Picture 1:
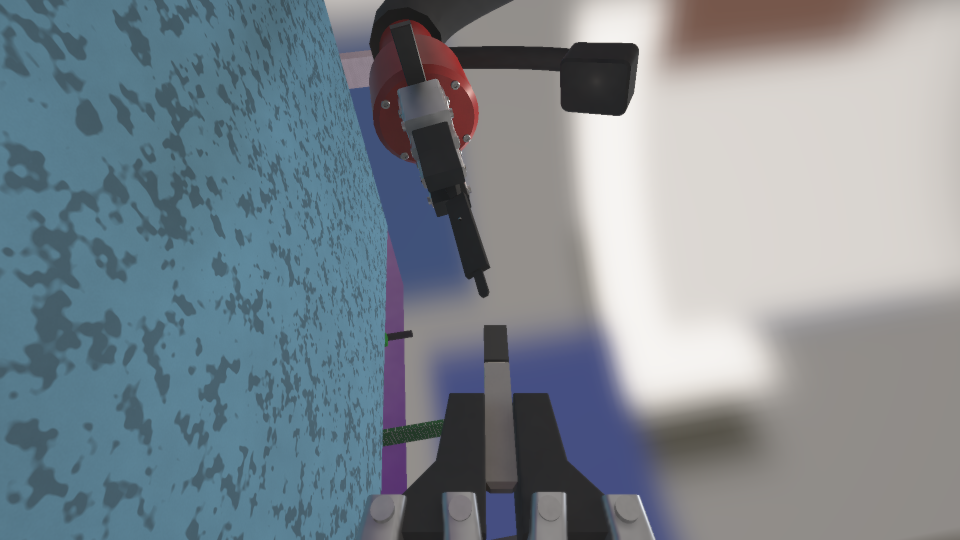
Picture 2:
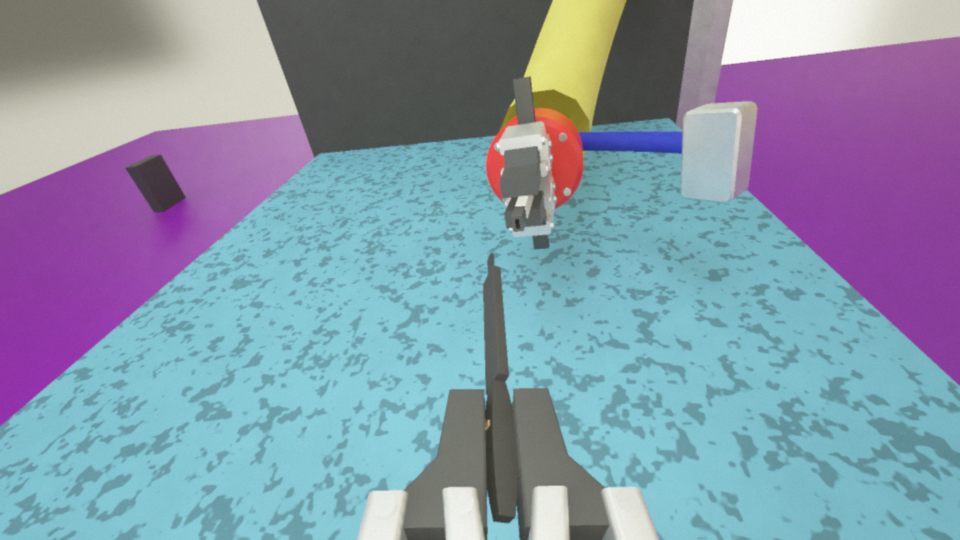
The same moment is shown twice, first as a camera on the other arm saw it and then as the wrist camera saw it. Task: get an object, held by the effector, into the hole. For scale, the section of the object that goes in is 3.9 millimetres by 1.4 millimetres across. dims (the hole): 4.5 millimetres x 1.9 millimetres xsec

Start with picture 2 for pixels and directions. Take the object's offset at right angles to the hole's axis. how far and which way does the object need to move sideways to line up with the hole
6 mm right
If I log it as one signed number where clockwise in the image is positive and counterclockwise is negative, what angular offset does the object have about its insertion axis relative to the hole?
31°
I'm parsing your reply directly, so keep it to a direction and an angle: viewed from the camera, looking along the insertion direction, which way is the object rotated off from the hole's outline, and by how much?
clockwise 31°
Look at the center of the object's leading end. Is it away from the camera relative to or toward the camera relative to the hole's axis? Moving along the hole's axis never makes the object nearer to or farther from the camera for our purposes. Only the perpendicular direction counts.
away
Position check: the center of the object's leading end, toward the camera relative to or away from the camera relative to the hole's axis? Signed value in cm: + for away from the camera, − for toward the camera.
+0.6
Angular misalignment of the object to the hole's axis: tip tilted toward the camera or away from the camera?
toward
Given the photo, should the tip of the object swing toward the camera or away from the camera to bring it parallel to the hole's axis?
away
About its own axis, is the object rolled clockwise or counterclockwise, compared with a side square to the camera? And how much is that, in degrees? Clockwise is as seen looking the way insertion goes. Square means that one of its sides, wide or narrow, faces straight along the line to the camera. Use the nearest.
Hard to tell from this view: probably between 31° clockwise and 3° clockwise. A closer look or another angle would help.
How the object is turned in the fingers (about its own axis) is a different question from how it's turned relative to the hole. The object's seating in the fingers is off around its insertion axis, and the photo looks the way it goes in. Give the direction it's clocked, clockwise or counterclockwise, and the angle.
clockwise, 20°
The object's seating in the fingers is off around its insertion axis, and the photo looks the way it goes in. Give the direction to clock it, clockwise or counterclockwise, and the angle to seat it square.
counterclockwise, 20°
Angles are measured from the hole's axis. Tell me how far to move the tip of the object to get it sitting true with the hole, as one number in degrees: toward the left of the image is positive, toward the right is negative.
-15°
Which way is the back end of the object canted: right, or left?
It's canted right.
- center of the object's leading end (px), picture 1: (485, 296)
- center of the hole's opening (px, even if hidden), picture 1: (494, 329)
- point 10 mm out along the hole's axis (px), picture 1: (494, 307)
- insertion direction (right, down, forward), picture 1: [0.00, 0.62, -0.78]
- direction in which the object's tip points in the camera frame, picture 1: [0.23, 0.73, -0.64]
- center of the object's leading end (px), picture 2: (490, 255)
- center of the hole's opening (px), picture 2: (517, 224)
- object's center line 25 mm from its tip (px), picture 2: (492, 300)
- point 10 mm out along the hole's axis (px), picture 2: (514, 232)
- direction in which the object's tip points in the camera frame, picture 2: [-0.01, -0.63, 0.78]
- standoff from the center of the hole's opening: 2.4 cm
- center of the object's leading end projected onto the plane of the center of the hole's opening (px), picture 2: (500, 231)
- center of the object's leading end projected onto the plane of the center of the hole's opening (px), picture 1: (486, 346)
